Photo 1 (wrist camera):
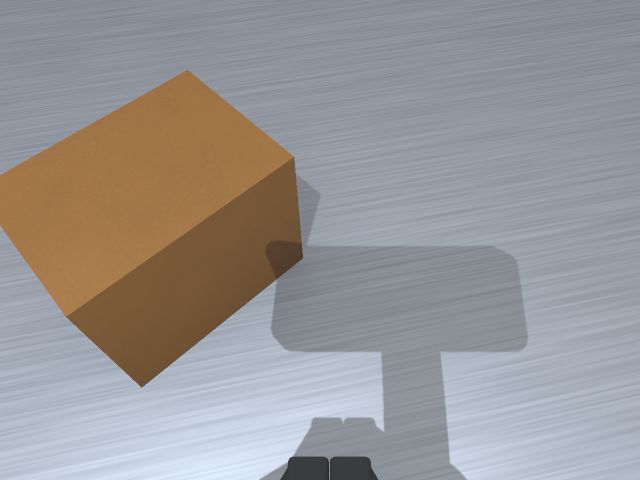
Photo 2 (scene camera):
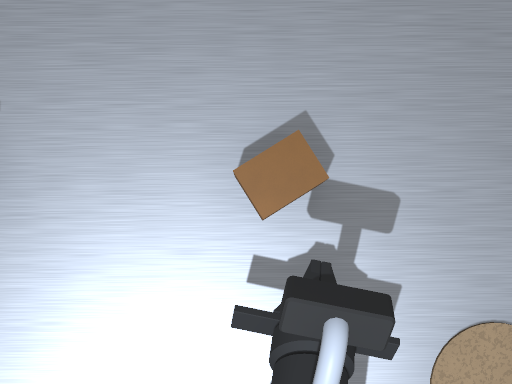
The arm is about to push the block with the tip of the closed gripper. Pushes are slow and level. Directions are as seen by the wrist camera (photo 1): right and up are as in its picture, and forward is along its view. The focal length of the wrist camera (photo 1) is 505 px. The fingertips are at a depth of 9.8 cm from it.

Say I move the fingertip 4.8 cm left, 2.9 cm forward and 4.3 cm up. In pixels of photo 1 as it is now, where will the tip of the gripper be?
(138, 251)

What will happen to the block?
It slides, and turns clockwise by about 30° (seen from above).
